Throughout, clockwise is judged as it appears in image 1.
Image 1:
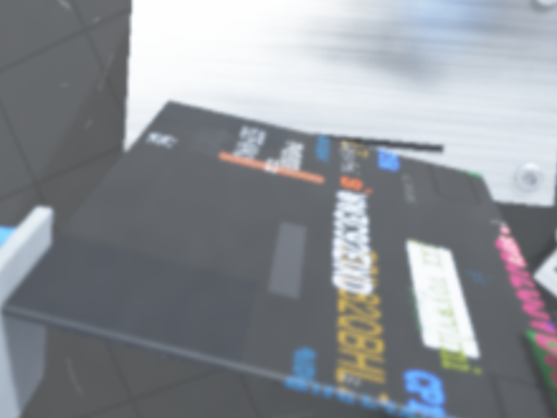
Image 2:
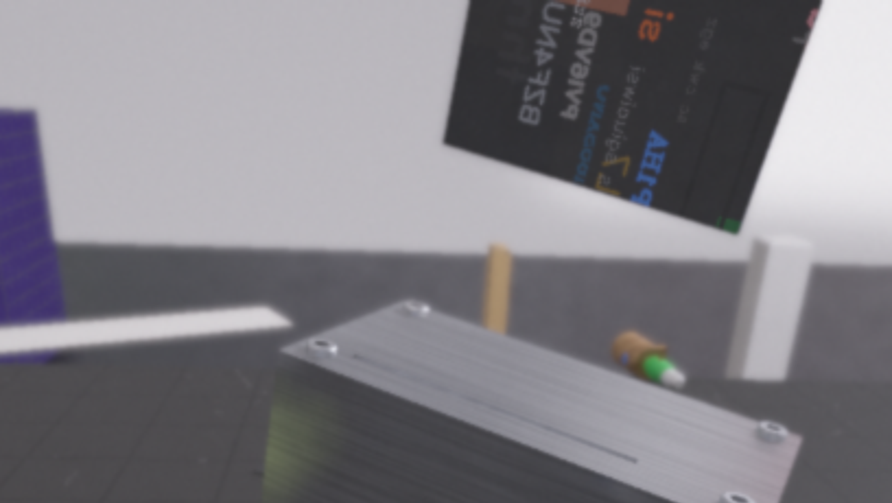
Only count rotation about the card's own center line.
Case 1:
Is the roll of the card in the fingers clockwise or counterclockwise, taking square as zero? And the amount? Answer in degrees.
8° clockwise
